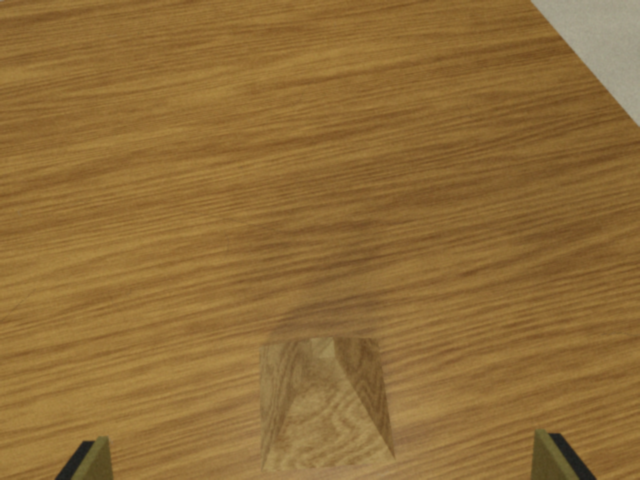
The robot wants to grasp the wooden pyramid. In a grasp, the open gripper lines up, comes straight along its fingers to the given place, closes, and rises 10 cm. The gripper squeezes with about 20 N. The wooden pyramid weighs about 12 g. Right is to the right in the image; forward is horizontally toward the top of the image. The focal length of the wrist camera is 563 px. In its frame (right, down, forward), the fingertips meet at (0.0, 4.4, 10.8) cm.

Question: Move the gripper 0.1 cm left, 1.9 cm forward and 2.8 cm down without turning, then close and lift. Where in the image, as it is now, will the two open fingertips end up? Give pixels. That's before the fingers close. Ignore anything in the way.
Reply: (160, 419) and (478, 414)

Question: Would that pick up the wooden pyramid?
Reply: No.
